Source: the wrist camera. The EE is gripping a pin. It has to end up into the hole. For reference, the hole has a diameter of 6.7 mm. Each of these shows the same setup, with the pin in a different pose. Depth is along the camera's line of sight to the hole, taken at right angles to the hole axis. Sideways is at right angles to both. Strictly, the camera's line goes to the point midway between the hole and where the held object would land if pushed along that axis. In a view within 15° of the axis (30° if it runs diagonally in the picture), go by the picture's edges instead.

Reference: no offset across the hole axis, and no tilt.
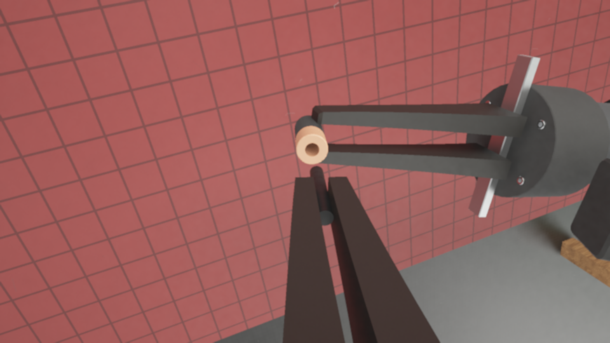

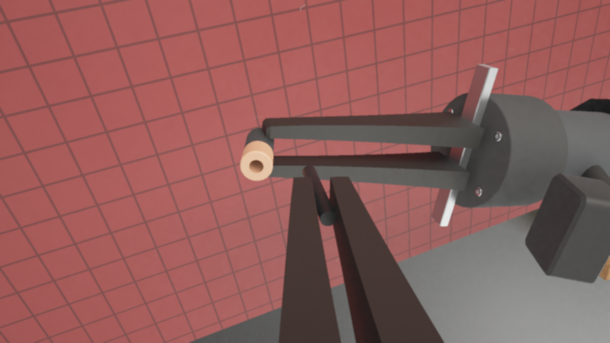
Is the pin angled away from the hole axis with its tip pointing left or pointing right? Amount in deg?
6° left
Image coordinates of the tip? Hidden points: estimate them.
[308, 171]
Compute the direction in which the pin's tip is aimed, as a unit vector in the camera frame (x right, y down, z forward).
[-0.16, -0.40, 0.90]

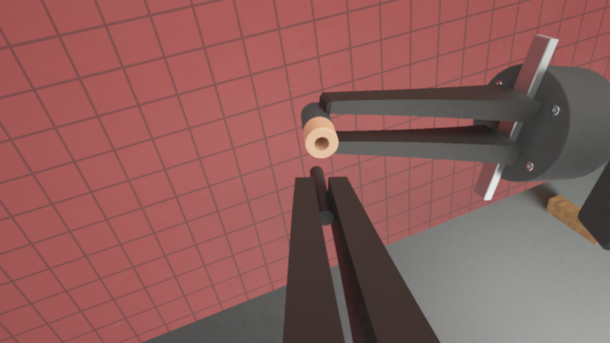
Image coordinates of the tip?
[316, 172]
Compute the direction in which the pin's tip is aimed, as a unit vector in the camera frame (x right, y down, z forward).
[-0.05, -0.39, 0.92]

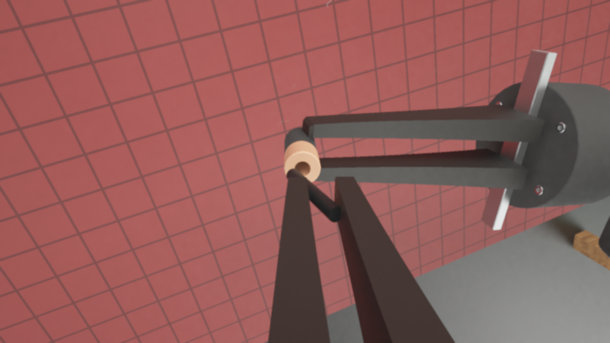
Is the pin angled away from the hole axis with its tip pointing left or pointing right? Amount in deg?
21° left
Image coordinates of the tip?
[292, 174]
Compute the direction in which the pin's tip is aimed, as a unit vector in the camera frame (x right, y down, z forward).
[-0.40, -0.33, 0.85]

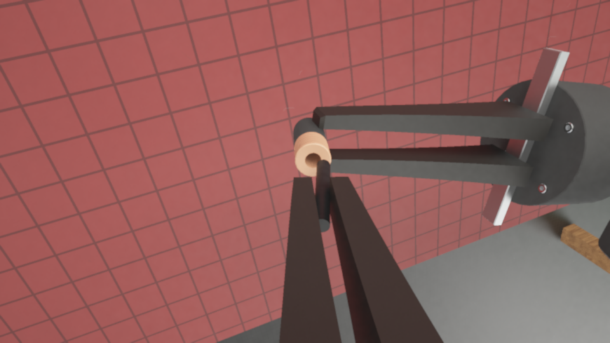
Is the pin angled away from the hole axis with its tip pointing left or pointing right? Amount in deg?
7° right
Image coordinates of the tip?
[323, 165]
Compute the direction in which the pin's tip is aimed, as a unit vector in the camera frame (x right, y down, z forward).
[0.06, -0.53, 0.85]

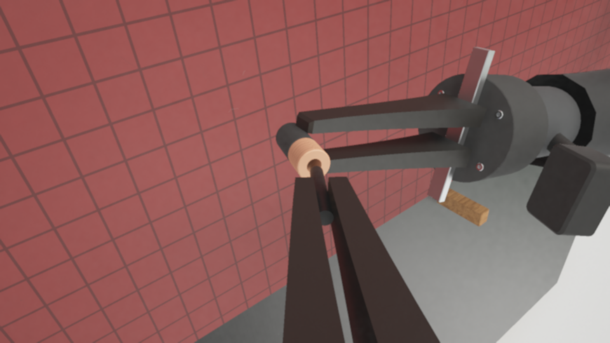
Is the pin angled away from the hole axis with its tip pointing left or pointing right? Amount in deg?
11° right
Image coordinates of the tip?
[316, 172]
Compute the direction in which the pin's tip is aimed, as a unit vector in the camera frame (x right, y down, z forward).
[-0.05, -0.39, 0.92]

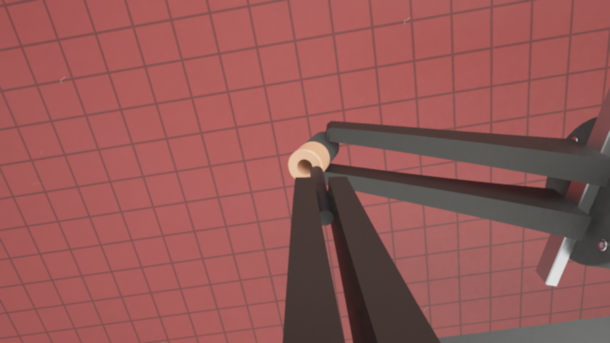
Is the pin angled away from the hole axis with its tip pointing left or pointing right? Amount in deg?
19° left
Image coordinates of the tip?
[316, 172]
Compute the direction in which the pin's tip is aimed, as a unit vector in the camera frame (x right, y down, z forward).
[-0.05, -0.39, 0.92]

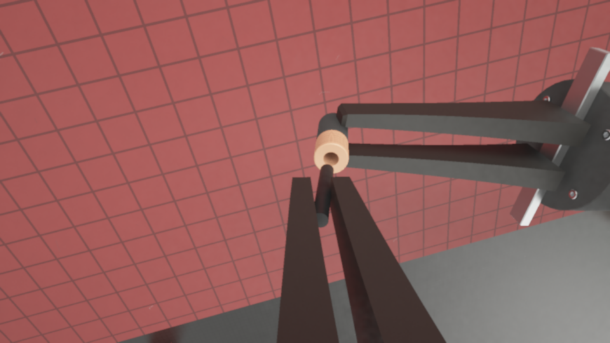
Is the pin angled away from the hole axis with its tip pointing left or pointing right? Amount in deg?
1° right
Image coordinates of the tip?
[327, 170]
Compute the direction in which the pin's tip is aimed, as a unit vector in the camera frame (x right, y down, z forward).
[0.11, -0.43, 0.90]
